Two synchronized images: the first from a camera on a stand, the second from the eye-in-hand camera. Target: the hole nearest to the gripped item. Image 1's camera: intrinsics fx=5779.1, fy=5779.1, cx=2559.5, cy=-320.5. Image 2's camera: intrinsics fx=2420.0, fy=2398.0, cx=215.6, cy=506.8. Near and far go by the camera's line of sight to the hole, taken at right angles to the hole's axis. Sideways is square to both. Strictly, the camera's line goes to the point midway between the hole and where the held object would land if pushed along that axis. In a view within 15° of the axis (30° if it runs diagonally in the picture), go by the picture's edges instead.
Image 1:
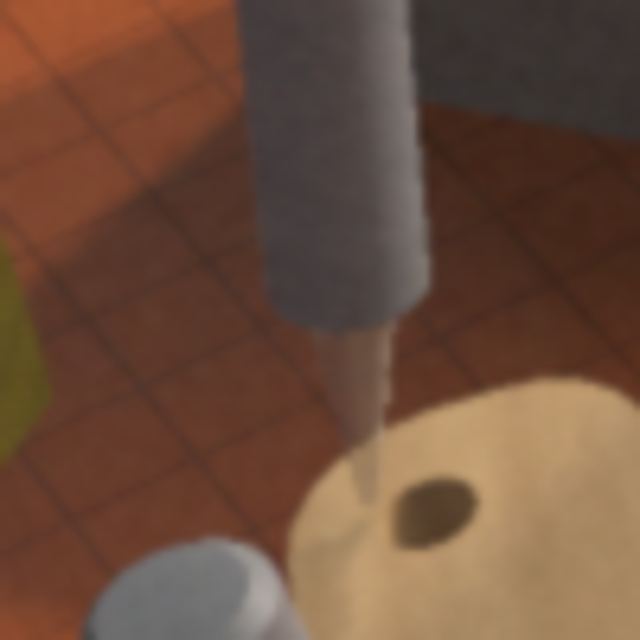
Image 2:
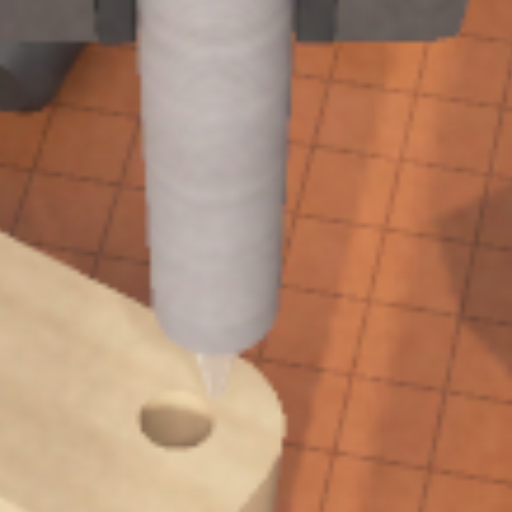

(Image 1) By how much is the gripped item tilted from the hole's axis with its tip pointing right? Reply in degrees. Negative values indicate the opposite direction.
-15
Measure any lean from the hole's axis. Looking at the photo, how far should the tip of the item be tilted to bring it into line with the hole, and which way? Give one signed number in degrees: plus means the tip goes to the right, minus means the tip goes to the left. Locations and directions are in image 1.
15°
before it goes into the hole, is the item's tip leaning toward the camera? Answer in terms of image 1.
yes
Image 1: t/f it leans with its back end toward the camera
false
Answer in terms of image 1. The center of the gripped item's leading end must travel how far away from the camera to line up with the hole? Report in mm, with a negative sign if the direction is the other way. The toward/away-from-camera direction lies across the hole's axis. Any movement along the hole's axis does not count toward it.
-2
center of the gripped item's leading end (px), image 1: (368, 500)
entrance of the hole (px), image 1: (429, 513)
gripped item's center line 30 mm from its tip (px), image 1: (329, 102)
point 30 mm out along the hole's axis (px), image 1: (265, 174)
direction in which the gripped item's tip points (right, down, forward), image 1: [-0.12, 0.85, 0.51]
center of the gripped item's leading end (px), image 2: (216, 393)
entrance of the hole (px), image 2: (176, 420)
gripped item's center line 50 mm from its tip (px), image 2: (216, 45)
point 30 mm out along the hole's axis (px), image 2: (195, 148)
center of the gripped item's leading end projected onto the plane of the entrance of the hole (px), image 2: (215, 403)
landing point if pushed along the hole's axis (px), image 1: (374, 513)
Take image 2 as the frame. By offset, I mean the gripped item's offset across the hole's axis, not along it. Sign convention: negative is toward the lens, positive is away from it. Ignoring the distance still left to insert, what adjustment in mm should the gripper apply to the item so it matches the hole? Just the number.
-2
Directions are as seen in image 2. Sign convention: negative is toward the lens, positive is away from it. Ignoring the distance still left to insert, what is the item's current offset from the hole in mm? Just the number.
2
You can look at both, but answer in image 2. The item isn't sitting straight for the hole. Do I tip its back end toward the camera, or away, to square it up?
Away
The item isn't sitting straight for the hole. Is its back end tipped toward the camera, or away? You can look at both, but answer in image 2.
Toward
